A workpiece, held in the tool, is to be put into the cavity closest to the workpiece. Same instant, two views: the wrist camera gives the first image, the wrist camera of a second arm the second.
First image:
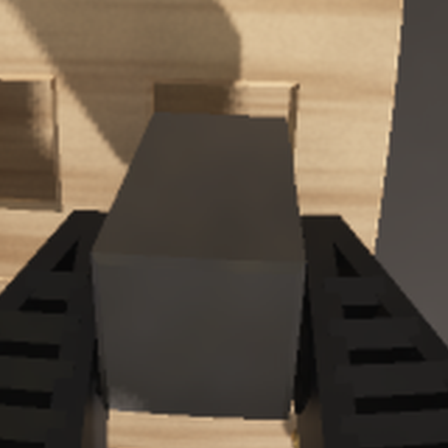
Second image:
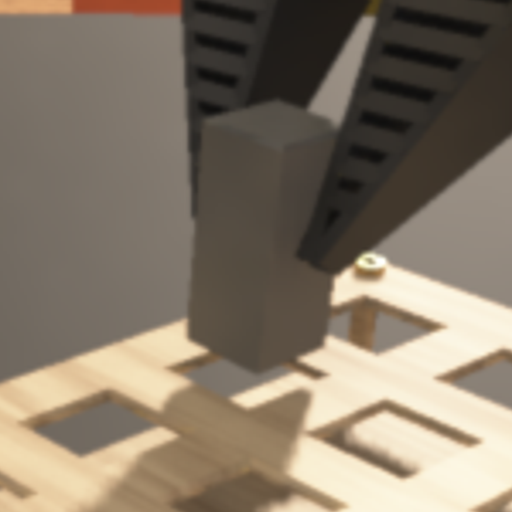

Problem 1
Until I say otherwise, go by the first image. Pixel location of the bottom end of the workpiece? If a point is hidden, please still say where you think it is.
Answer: [218, 173]
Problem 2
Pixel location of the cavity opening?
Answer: [219, 152]
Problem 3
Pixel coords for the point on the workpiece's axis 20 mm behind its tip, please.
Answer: [208, 252]
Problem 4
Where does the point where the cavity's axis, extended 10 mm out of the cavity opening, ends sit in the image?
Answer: [219, 183]
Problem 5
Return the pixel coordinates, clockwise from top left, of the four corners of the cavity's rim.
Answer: [152, 84], [291, 89], [282, 214], [152, 210]
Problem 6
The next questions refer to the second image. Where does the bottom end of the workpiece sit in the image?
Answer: [255, 346]
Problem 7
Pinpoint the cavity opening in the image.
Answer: [247, 371]
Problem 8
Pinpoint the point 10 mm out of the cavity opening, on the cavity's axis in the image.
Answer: [251, 312]
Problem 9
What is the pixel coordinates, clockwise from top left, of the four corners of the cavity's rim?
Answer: [171, 368], [246, 340], [323, 374], [248, 404]
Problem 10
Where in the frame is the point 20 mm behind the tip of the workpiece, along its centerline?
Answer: [268, 226]
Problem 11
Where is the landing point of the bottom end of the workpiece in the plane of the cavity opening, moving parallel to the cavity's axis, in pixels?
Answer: [253, 369]
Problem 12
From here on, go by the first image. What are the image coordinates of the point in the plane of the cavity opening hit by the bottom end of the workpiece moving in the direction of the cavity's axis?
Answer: [218, 162]
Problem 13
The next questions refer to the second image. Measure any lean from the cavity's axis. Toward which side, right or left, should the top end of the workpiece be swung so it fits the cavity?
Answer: left
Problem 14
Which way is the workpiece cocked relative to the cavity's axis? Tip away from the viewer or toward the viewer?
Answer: away
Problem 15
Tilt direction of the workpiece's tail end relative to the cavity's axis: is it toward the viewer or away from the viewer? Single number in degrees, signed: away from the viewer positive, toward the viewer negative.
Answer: -2
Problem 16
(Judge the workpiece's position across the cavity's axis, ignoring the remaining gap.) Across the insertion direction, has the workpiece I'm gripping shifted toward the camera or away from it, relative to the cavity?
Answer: It has shifted away from the camera.
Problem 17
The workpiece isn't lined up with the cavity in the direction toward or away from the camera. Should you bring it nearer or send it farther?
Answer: Nearer
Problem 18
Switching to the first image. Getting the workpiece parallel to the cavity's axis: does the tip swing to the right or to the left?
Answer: left
